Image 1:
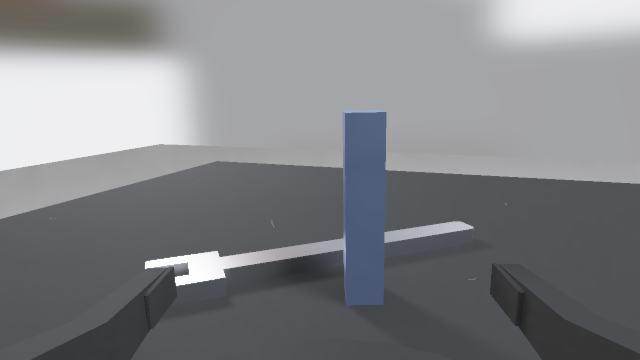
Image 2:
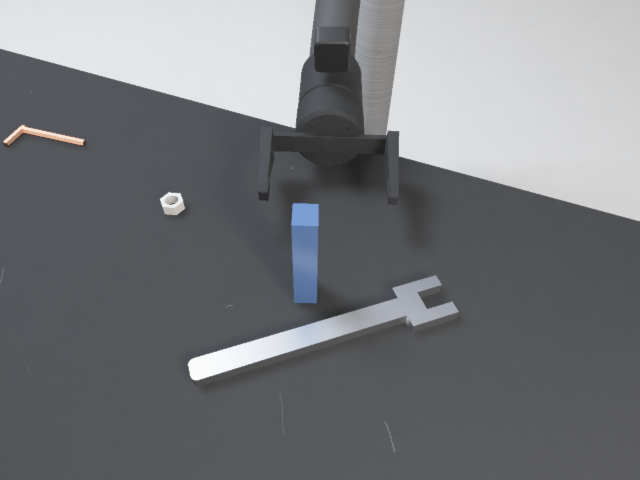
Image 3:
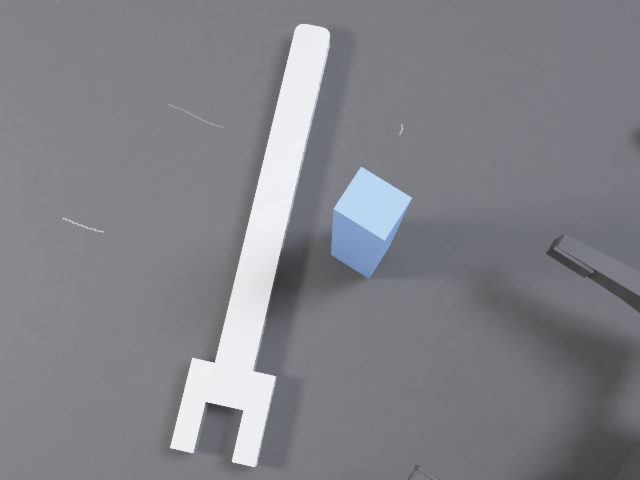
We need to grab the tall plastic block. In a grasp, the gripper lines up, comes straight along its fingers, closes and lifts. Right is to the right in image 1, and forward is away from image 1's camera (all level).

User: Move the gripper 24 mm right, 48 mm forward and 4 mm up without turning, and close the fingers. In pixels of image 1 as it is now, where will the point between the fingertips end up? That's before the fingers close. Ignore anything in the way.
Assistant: (382, 221)

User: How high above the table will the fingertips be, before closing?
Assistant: 46 mm

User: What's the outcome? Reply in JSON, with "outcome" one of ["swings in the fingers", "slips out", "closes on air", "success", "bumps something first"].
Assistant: {"outcome": "closes on air"}

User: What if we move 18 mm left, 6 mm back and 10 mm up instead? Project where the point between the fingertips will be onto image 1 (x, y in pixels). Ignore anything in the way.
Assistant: (272, 261)

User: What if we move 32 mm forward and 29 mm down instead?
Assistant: (330, 308)

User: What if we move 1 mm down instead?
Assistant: (331, 283)

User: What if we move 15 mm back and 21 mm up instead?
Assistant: (332, 234)

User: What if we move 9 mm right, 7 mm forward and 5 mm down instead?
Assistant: (357, 281)

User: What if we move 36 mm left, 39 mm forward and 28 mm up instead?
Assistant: (239, 175)
